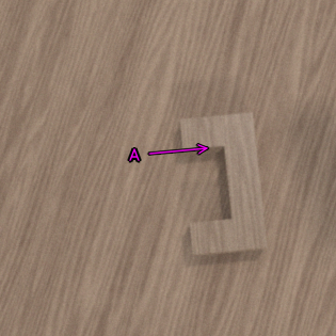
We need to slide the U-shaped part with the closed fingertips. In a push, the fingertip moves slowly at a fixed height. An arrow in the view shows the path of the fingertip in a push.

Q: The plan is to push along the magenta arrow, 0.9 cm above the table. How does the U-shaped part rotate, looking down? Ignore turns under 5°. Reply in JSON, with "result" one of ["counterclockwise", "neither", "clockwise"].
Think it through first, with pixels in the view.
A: The push goes from [149, 153] to [206, 148].
In the view, it goes mostly right.
The center of mass is at [229, 184].
The push's line passes above the center of mass.
Pushing right, above the center of mass, turns it clockwise.
Answer: {"result": "clockwise"}
